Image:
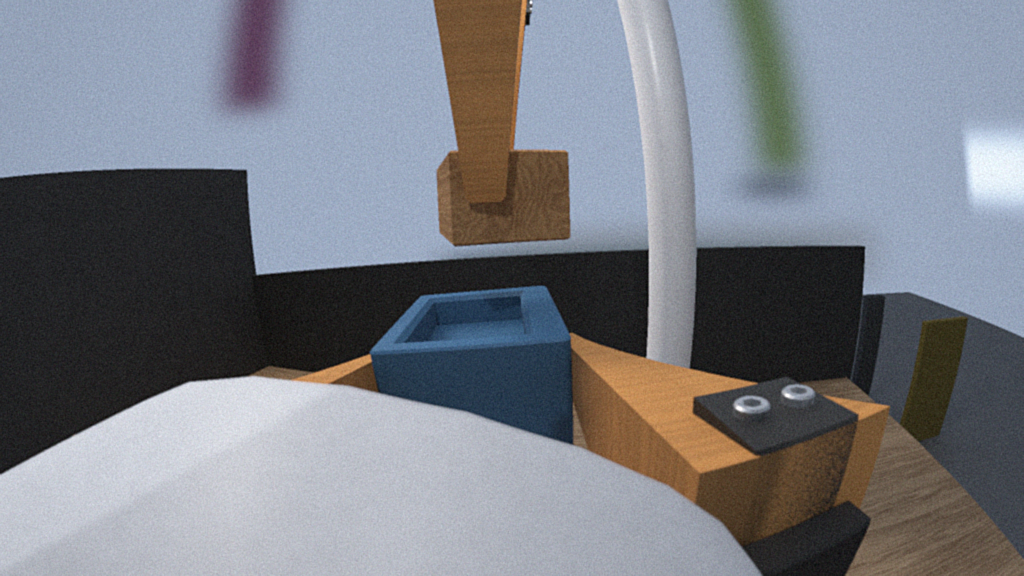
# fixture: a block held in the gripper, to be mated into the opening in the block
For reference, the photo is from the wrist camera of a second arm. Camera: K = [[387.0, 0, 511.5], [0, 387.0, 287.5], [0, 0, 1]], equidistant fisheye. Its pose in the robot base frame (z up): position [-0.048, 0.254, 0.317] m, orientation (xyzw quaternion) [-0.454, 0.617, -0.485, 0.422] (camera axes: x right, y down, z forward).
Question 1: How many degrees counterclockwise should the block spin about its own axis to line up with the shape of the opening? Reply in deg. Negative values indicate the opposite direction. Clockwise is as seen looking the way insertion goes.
-14
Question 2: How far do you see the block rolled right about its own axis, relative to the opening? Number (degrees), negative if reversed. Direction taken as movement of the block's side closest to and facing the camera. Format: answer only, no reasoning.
14
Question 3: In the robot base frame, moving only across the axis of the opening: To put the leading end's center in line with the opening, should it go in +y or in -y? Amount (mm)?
+y, 14 mm
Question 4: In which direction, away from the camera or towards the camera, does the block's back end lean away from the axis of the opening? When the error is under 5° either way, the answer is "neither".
neither
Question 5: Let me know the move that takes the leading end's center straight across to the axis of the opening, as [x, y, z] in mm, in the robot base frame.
[-7.2, 14.0, -0.4]
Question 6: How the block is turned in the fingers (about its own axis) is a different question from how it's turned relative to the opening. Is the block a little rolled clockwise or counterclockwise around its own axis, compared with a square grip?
Counterclockwise
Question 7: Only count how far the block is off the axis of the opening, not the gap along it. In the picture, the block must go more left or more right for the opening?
More left
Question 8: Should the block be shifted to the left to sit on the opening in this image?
Yes
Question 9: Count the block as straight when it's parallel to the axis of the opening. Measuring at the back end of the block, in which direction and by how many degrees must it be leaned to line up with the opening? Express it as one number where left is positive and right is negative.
+3°
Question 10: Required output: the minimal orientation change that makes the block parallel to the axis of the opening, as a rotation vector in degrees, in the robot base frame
[-2, 1, 0]
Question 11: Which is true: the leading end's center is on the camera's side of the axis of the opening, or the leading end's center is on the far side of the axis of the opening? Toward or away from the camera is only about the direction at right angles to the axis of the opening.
Far side
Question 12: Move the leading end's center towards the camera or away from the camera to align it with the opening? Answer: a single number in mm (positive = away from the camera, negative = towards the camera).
-9
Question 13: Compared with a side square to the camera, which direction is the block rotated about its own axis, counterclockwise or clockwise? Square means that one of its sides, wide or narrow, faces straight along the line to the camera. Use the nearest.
Counterclockwise
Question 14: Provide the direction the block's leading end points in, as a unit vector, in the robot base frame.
[0.06, 0.03, -1.00]
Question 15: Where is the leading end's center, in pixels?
(495, 236)
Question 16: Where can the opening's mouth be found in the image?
(470, 312)
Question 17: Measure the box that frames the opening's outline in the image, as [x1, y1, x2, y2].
[400, 291, 526, 341]
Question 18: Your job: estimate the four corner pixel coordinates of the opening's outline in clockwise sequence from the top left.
(433, 298), (520, 291), (526, 332), (400, 341)
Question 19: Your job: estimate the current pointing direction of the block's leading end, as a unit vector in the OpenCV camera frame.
[0.04, 0.97, 0.22]
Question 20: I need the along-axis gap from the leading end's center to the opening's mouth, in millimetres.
28 mm
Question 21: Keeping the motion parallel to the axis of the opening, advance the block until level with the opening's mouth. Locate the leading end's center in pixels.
(501, 303)
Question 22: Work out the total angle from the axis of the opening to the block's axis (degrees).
3°
